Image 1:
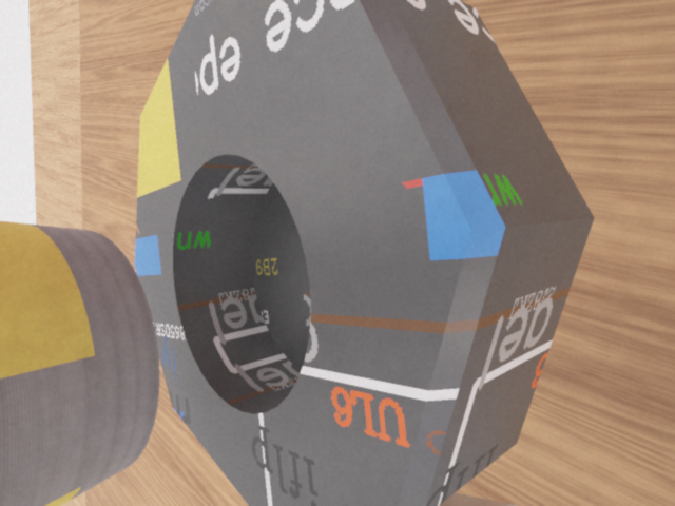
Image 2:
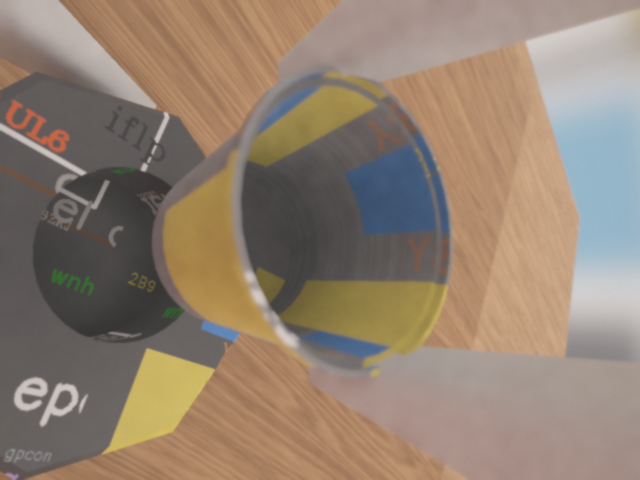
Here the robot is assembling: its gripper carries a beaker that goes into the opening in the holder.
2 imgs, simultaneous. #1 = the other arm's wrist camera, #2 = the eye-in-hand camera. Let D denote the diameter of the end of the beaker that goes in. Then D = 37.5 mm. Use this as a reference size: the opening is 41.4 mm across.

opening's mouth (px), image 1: [228, 284]
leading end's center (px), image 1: [90, 349]
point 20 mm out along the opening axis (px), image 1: [93, 305]
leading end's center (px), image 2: [230, 244]
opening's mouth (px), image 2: [131, 254]
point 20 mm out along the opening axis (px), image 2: [180, 251]
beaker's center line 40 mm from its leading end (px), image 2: [347, 222]
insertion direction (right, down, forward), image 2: [-0.78, 0.05, 0.62]
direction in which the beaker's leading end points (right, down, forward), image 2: [-0.66, 0.10, 0.75]
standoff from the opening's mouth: 17.7 mm
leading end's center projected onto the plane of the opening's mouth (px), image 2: [186, 247]
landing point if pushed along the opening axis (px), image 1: [196, 327]

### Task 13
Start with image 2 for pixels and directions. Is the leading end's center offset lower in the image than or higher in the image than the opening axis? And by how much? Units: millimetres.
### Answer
higher, 0.6 mm

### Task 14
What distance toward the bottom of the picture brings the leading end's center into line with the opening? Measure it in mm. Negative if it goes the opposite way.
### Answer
0.6

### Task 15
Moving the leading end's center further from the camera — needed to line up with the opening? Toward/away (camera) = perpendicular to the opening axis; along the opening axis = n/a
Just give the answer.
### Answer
no

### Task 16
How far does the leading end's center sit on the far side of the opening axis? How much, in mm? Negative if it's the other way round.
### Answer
15.3

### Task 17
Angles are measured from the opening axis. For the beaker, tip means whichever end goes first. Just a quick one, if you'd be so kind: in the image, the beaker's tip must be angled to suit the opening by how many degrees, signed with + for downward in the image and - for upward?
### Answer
-3°

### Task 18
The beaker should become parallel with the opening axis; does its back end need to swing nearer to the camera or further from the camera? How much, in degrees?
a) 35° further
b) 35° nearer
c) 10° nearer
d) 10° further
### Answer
d
